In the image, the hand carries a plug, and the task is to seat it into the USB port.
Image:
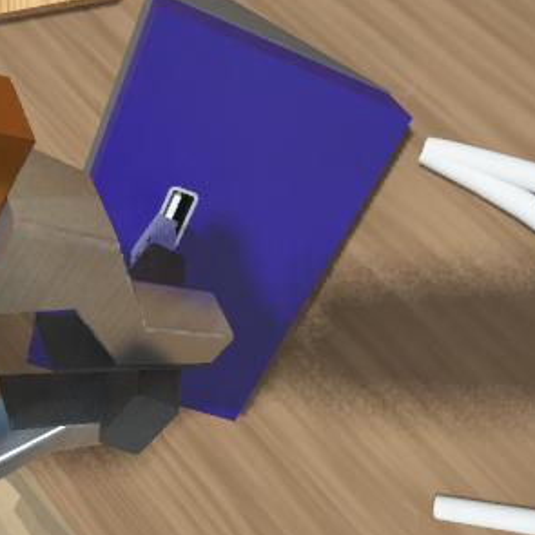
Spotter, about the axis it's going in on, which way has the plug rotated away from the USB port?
Clockwise

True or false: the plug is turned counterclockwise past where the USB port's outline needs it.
False

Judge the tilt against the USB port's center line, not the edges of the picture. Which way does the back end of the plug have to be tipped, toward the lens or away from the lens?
Toward the lens

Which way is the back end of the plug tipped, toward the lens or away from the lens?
Away from the lens

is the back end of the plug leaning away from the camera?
yes

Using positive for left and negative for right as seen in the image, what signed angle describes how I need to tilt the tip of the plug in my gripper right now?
5.0°

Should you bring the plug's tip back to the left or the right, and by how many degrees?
The left, 5.0°

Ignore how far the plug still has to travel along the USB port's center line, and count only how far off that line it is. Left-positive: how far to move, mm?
-4.6 mm
